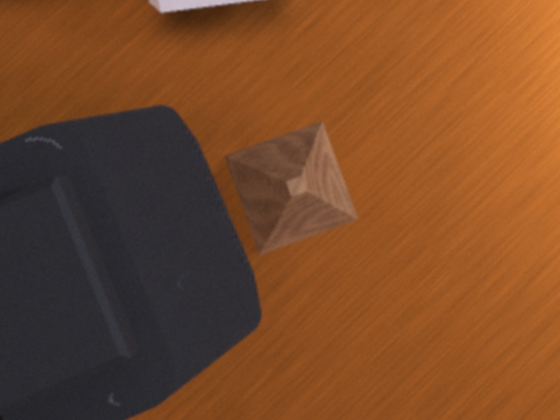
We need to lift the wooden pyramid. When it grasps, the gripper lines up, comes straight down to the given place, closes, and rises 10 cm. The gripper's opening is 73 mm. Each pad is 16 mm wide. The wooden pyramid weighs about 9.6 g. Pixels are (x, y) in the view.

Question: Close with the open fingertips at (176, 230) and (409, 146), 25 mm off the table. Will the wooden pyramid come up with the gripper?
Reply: Yes.
